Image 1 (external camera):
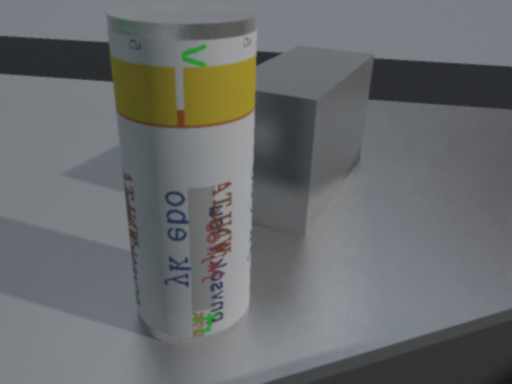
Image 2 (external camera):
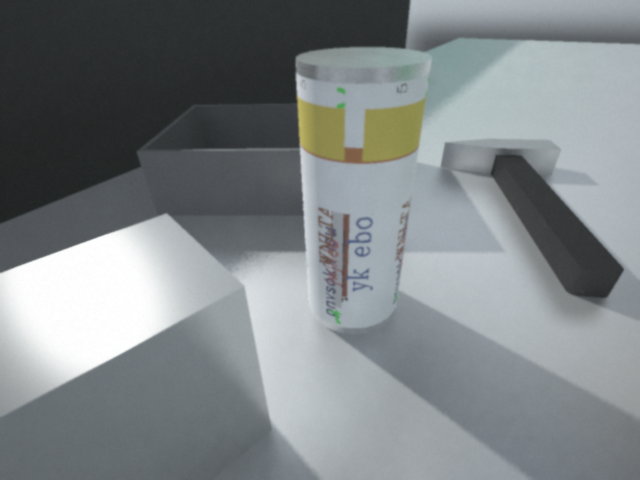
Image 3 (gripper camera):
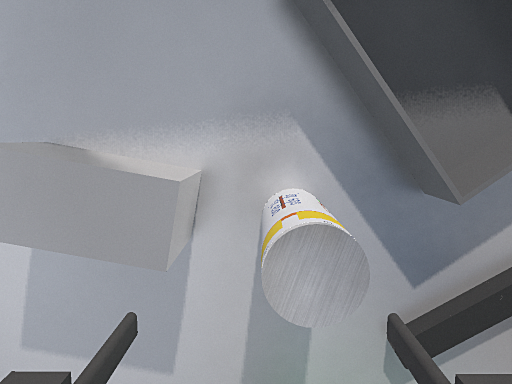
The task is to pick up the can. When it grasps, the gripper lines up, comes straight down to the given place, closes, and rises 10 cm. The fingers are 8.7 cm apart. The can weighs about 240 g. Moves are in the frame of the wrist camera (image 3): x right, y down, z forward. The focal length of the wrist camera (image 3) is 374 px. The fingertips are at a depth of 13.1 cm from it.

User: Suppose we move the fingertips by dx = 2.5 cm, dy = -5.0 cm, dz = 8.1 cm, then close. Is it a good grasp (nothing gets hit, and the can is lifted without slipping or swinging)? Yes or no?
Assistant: No

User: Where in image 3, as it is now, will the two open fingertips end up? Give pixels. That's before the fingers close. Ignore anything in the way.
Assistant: [227, 185] and [381, 185]

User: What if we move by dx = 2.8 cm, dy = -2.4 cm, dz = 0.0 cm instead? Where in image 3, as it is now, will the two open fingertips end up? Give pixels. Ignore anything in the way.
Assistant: [217, 256] and [466, 257]

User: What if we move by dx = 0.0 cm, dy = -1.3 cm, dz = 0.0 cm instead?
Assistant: [137, 288] and [386, 289]

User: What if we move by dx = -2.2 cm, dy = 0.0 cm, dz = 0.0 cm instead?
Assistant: [76, 324] and [324, 325]

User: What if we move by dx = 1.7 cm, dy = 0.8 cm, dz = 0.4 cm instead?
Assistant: [186, 343] and [429, 344]
